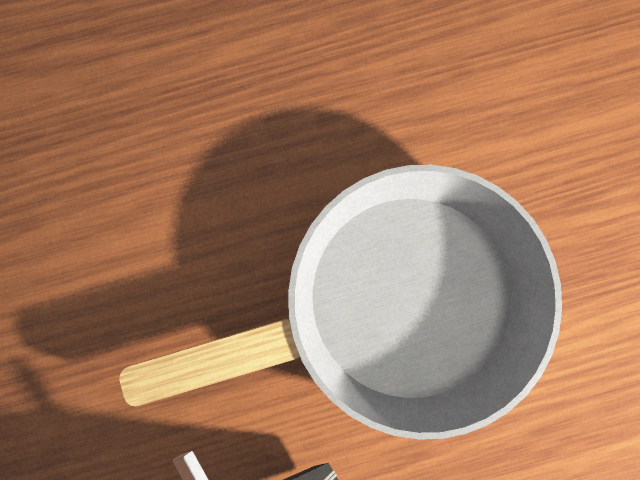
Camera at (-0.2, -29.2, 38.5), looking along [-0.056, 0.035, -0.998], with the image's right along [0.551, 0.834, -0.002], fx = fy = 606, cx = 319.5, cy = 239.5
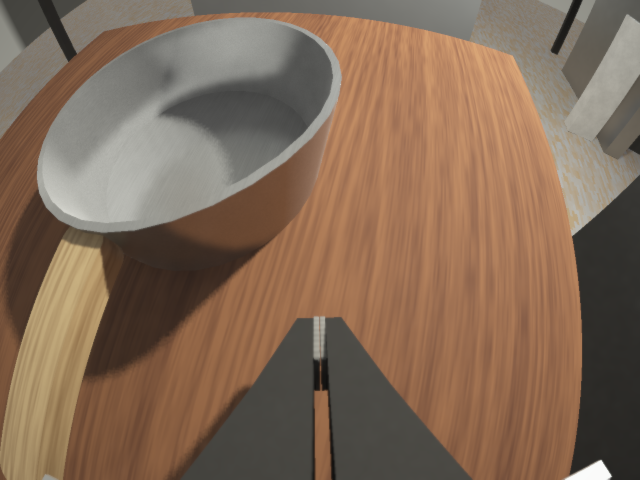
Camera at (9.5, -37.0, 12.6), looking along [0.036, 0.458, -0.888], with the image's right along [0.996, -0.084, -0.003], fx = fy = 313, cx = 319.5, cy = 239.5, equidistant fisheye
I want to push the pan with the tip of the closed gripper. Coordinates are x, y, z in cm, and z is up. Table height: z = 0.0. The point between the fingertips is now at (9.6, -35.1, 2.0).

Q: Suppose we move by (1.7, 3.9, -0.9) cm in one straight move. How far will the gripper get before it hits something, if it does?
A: All the way

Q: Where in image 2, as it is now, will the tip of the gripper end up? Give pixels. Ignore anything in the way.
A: (352, 238)
